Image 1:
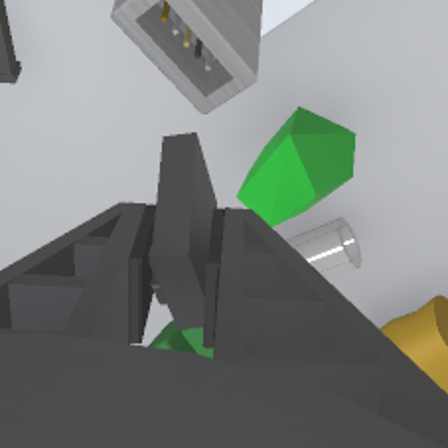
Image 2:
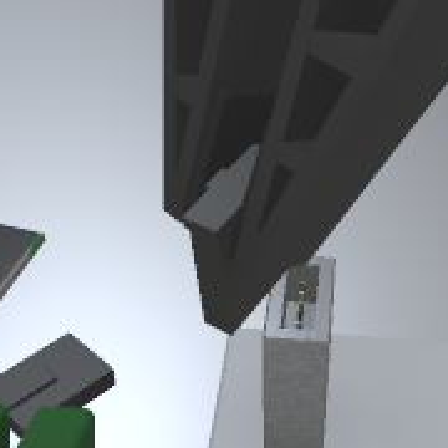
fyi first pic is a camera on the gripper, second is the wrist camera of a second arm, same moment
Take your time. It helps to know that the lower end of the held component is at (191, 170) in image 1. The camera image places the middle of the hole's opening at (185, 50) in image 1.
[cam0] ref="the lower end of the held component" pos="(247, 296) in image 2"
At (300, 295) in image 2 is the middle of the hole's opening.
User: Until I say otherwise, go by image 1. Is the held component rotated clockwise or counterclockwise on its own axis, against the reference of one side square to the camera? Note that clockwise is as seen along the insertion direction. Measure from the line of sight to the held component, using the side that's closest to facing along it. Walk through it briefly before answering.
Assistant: Across its leading end, its midline runs from (175, 172) to (207, 168)
Square to the camera, that would run from (175, 169) to (208, 171)
So it's rolled about 16° counterclockwise
Answer: counterclockwise

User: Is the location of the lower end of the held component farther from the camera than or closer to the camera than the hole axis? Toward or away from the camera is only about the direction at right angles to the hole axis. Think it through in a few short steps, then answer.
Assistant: Image 1: leading end at (191, 170), hole at (185, 50)
Image 2: leading end at (247, 296), hole at (300, 295)
Let g be the gap along the axis, d the offset away from image 1's camera, and s the offset to the right in image 1
s ≈ 3.6 mm
In image 1 it looks 16.8 mm out along the axis: 0.54 g + 0.84 d - 0.02 s = 16.8
In image 2 it looks -0.5 mm out along the axis: 0.73 g - 0.43 d - 0.53 s = -0.5
Solving: g = 10.0 mm, d = 13.7 mm
Answer: farther

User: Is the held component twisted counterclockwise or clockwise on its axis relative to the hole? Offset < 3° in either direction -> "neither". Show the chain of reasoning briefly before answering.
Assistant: Across its leading end, its midline runs from (175, 172) to (207, 168)
Matched to the hole, that would run from (179, 177) to (204, 163)
So it's rolled about 28° clockwise
Answer: clockwise

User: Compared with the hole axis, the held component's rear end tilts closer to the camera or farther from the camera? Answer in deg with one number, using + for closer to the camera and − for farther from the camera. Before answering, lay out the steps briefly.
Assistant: Leading end at (191, 170)
20 mm back along its center line: (184, 276)
If it were straight, that would be at (178, 265)
The difference has a component of 10.2 px farther from the camera
At about 4.96 px/mm, that's 10.2 / 4.96 = 2.1 mm
Its rear end leans asin(2.1 / 20) = 6° that way, so its leading end points closer to the camera
Answer: -6

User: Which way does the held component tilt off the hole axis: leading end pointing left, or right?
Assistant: left

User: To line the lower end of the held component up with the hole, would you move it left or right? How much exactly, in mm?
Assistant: left, 3.6 mm

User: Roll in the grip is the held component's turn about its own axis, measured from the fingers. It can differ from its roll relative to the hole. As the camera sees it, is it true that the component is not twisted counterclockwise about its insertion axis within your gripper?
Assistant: No

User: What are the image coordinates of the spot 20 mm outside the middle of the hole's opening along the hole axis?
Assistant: (170, 135)

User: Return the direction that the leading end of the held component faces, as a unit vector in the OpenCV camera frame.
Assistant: [0.06, -0.84, 0.54]

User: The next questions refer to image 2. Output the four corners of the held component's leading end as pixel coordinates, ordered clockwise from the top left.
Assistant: (261, 258), (288, 270), (231, 337), (204, 324)

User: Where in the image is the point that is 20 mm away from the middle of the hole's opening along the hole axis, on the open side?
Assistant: (303, 201)

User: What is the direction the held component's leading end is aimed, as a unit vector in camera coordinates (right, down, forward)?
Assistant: [0.01, 0.62, 0.78]

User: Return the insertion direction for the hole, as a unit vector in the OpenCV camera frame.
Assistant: [-0.04, 0.70, 0.71]

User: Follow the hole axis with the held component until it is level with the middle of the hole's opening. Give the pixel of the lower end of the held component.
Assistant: (248, 342)

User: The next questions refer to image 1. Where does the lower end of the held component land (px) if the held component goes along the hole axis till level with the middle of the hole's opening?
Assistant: (197, 129)
